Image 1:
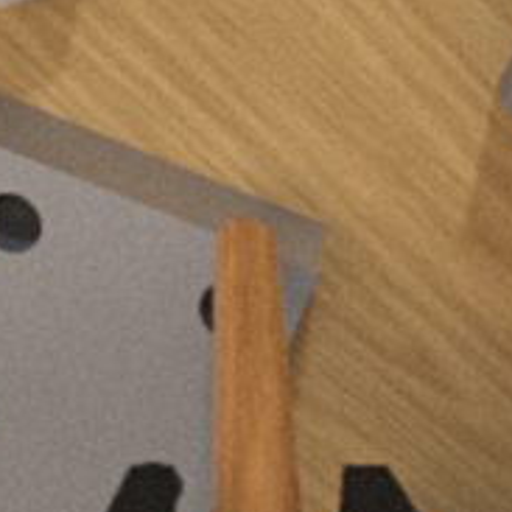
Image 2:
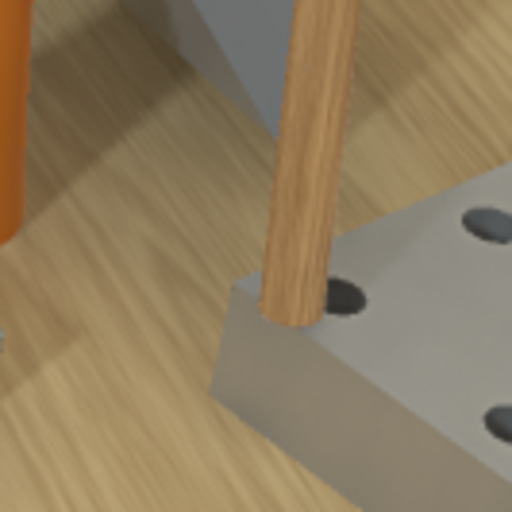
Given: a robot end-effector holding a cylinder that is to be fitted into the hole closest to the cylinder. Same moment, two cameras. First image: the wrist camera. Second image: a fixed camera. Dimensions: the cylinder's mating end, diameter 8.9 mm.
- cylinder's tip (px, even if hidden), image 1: (245, 245)
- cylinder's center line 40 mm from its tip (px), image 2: (323, 43)
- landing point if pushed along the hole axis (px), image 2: (287, 326)
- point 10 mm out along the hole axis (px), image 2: (348, 237)
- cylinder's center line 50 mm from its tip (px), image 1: (256, 469)

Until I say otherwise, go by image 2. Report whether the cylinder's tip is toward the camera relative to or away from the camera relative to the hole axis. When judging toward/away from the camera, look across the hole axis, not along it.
toward

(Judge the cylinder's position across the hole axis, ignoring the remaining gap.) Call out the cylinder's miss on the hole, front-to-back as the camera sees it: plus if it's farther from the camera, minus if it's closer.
-9.9 mm

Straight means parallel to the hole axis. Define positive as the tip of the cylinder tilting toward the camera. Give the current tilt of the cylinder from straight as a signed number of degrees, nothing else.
8
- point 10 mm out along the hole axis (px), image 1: (220, 340)
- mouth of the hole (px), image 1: (229, 310)

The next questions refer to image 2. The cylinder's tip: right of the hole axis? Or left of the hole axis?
left

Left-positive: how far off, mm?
5.3 mm
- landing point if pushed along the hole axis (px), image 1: (246, 240)
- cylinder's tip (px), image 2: (290, 313)
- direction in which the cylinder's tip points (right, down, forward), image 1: [0.00, -0.62, 0.78]

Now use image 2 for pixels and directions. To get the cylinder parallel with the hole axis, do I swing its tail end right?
yes
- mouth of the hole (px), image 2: (334, 295)

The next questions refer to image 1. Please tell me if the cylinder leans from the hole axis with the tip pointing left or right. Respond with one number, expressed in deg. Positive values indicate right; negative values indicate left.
-9
